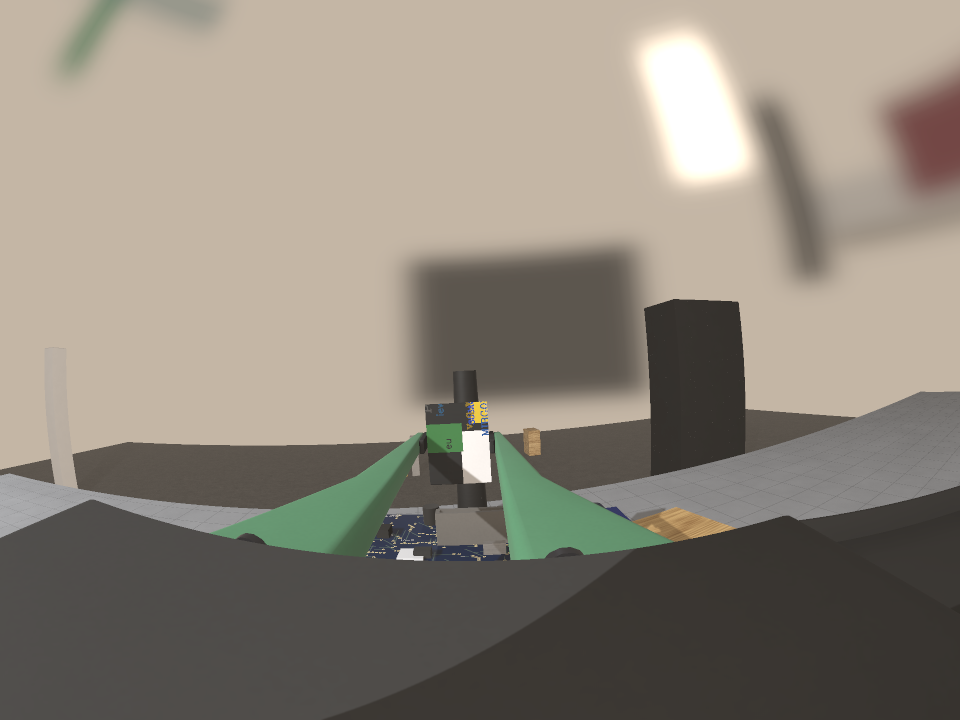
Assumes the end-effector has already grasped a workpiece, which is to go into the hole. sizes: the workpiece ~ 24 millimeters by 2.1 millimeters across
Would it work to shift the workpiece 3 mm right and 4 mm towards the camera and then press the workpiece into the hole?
Yes. It's already straight, so go ahead.

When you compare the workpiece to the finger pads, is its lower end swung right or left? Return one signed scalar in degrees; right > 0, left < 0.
2

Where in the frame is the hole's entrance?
(471, 510)

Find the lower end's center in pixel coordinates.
(461, 483)

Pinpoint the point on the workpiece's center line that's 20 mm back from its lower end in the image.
(457, 433)

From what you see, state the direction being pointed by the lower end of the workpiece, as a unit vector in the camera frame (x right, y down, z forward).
[0.06, 1.00, -0.06]

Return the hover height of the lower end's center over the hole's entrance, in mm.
10

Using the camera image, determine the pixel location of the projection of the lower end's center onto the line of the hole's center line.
(469, 485)
